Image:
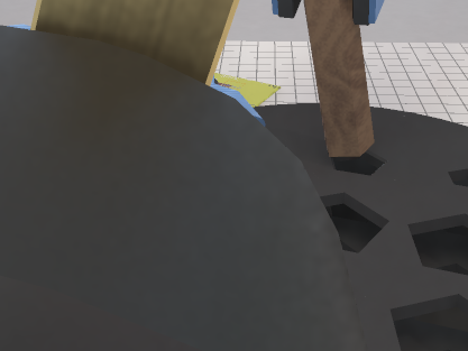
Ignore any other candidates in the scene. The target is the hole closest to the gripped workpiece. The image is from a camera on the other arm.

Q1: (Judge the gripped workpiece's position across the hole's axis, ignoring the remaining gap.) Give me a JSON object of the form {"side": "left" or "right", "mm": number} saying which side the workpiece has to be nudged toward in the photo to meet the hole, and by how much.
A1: {"side": "right", "mm": 4}
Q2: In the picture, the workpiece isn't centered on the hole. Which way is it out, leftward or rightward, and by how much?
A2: Leftward, 4 mm
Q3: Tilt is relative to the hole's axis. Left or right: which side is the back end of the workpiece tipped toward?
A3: Left
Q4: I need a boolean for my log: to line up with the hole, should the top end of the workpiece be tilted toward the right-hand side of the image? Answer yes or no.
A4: yes
